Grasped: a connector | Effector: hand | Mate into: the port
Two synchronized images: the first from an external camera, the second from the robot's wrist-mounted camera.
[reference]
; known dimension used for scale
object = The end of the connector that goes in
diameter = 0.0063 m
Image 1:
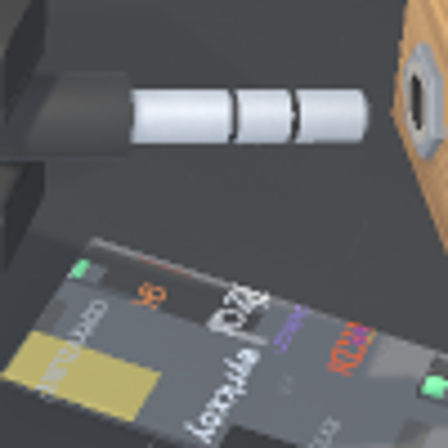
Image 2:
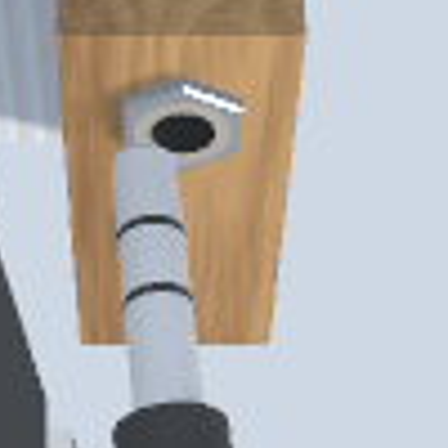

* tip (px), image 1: (364, 115)
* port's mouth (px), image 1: (417, 101)
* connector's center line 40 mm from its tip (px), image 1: (40, 116)
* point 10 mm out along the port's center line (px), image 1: (336, 107)
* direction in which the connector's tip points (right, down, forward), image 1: [0.96, 0.05, 0.28]
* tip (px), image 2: (142, 157)
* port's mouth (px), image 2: (182, 133)
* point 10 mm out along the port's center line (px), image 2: (183, 214)
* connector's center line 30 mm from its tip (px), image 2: (171, 429)
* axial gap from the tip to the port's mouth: 5.4 mm
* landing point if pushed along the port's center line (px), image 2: (142, 113)
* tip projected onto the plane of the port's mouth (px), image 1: (407, 112)
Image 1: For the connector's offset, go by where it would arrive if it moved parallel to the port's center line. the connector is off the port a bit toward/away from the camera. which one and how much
away, 4.9 mm
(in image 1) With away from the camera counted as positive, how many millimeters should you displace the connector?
-4.9 mm
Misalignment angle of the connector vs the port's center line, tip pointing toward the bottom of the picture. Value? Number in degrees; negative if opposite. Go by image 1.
3.6
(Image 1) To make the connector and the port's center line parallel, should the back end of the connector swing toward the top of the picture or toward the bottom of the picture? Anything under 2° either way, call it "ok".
down
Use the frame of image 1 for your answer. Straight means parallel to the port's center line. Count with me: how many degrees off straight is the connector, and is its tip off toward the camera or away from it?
3.2 degrees, away from the camera.
